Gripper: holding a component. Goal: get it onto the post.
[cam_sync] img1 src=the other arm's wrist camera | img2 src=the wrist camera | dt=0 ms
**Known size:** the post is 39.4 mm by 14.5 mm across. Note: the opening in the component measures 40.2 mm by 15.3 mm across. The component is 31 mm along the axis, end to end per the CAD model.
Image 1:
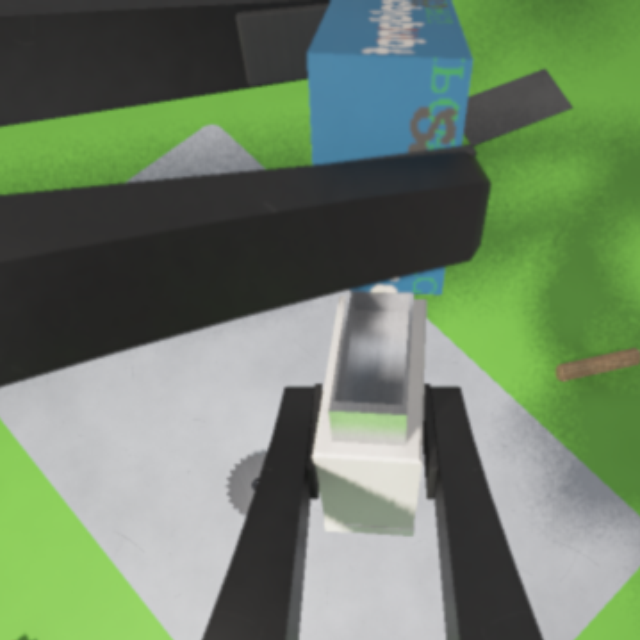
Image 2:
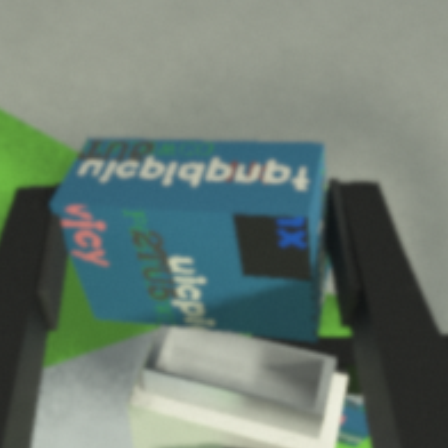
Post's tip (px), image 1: (375, 335)
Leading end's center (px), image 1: (382, 226)
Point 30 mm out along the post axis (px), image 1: (374, 202)
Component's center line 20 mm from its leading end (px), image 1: (388, 102)
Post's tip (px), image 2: (239, 363)
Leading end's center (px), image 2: (212, 293)
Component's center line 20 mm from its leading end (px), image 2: (196, 219)
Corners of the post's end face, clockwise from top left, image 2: (164, 316), (336, 358), (325, 416), (142, 368)
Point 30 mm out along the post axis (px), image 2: (245, 275)
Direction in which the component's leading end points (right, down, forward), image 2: [0.17, 0.72, 0.67]
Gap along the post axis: 21 mm
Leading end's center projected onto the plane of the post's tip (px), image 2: (211, 352)
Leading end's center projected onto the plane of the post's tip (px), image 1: (382, 313)

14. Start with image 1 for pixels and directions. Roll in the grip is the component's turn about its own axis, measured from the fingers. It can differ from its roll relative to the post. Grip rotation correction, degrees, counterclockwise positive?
+15°

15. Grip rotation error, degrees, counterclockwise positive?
-15°

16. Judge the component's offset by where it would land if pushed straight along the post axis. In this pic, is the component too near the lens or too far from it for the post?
Too far

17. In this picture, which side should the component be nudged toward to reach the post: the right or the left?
It should be nudged toward the left.

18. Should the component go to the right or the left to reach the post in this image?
The left

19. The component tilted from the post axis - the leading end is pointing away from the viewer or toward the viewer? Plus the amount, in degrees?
Toward, 9°

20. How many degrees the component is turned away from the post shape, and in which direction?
3° counterclockwise
